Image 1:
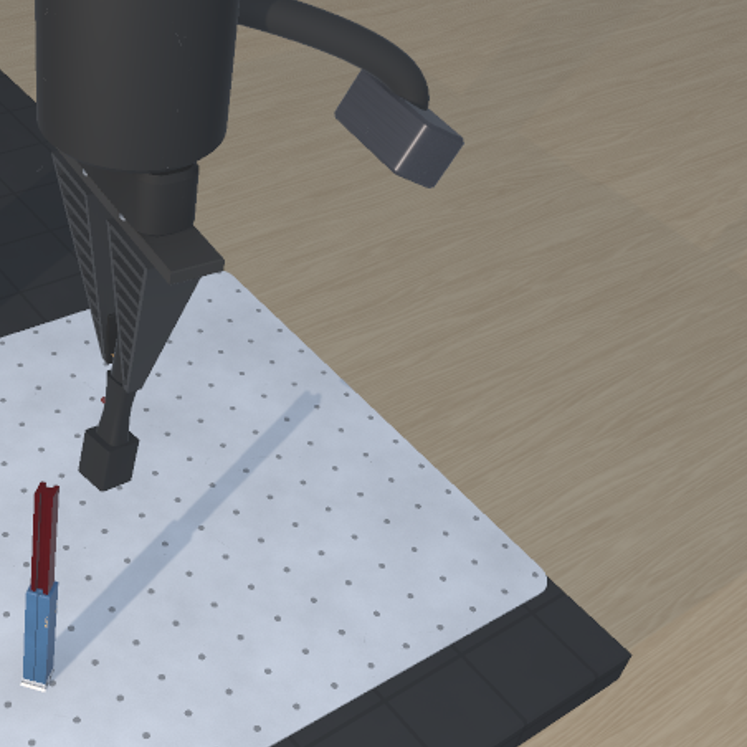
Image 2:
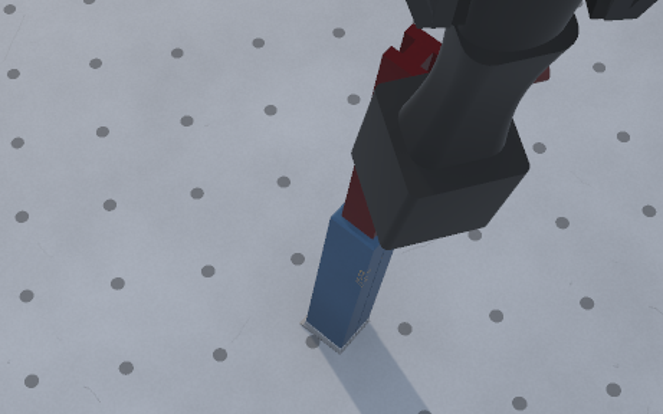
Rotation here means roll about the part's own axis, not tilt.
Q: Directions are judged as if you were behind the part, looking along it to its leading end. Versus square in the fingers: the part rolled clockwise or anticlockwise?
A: Anticlockwise

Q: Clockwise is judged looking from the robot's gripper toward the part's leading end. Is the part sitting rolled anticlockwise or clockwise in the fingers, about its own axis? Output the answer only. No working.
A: Anticlockwise

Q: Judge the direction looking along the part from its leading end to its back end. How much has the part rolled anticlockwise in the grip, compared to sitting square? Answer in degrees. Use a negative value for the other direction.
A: -12

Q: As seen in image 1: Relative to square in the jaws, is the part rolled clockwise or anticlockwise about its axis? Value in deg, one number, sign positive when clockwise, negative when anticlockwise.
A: -12
